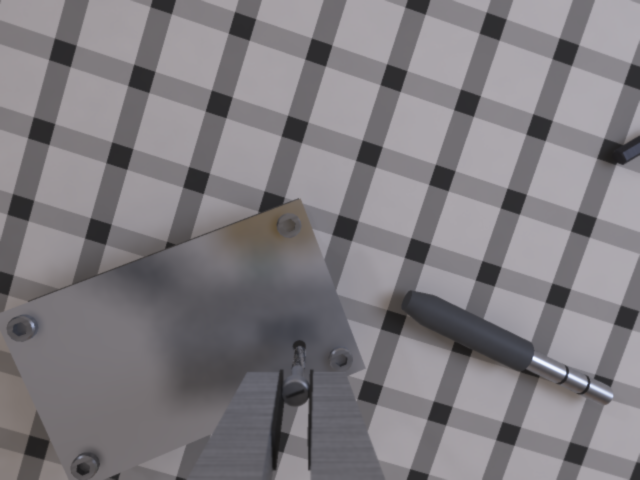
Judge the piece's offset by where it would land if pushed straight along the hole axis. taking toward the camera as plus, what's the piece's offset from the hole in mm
+1.2 mm
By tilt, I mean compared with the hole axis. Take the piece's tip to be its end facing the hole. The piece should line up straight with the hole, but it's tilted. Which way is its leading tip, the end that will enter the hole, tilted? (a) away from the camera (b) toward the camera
b
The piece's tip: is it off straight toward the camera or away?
Toward, by 3°.
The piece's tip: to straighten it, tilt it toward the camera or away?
Away, by 3°.
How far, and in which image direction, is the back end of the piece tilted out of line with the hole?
7° to the left
